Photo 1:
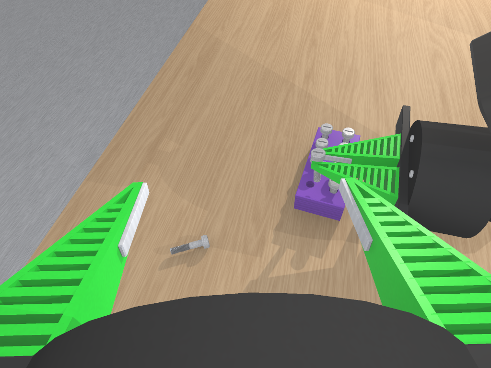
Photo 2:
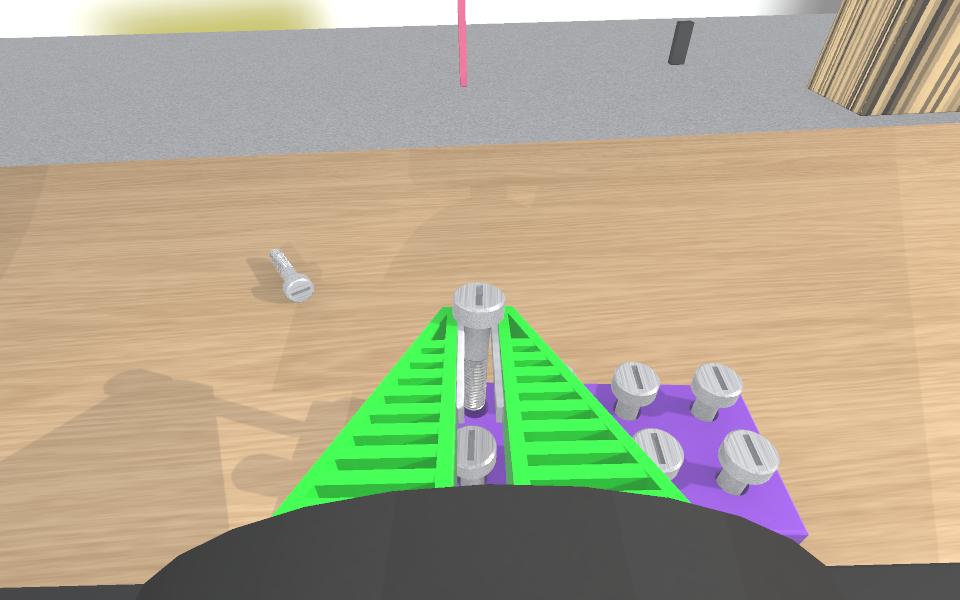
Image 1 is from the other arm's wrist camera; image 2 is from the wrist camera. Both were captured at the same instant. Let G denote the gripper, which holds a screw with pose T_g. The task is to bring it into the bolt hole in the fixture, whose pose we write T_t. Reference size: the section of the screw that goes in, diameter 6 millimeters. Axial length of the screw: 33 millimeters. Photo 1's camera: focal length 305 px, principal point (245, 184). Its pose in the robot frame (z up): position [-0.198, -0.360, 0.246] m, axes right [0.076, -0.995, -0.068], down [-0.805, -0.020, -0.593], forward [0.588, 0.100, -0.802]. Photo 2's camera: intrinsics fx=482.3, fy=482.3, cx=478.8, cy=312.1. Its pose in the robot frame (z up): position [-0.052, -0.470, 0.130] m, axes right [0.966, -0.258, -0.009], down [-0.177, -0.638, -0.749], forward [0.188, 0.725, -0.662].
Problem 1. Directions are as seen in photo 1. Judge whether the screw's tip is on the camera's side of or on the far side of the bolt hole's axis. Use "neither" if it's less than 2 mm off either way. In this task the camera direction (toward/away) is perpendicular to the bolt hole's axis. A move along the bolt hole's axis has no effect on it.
neither
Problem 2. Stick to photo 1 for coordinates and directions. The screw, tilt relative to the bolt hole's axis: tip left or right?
right
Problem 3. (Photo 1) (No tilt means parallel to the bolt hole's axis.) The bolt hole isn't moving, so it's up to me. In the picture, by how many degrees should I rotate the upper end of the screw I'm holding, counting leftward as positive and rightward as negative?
-5.5°
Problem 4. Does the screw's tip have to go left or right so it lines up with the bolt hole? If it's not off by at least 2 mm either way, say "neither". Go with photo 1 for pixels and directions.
left
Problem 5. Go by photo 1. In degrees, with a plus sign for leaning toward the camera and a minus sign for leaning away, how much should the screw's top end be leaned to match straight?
+3.5°
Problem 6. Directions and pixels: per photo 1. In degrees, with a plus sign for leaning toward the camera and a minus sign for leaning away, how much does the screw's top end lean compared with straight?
-3.5°
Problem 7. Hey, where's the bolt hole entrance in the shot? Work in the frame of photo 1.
(310, 184)
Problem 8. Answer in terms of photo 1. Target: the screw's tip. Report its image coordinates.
(316, 180)
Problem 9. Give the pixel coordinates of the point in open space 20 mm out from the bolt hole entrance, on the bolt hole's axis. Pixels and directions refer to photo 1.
(312, 170)
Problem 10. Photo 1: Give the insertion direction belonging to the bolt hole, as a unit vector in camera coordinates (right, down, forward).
[0.07, 0.59, 0.80]
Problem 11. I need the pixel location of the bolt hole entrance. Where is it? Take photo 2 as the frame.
(475, 406)
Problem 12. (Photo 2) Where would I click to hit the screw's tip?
(473, 402)
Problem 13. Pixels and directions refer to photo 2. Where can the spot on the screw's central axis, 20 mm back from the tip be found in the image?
(476, 341)
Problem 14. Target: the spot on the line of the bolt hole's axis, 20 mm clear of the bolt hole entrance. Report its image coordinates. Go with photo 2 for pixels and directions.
(473, 356)
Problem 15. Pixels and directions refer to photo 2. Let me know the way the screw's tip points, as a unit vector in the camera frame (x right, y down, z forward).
[-0.05, 0.81, 0.58]
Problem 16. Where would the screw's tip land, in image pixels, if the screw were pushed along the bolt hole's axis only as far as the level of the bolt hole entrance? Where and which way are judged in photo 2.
(474, 422)
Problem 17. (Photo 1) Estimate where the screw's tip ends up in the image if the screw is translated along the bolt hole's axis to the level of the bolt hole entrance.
(315, 185)
